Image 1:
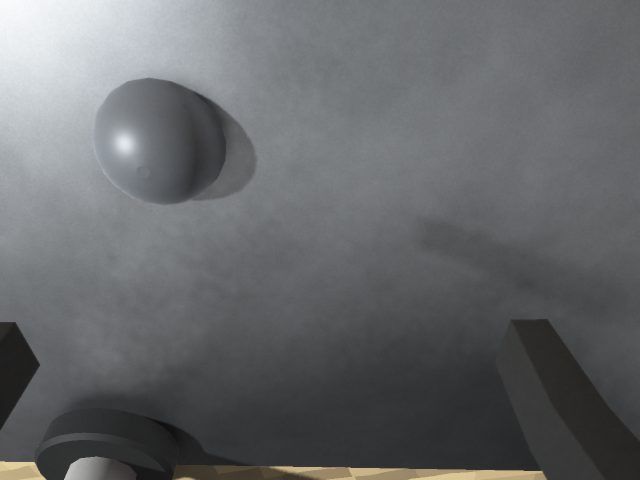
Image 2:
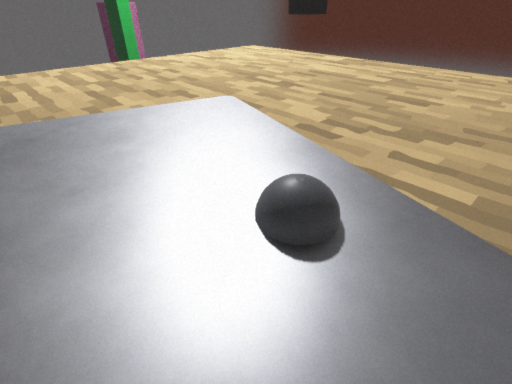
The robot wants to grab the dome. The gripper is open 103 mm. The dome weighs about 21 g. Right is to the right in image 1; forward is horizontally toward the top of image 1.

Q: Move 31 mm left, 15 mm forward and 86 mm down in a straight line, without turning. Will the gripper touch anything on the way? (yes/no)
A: no
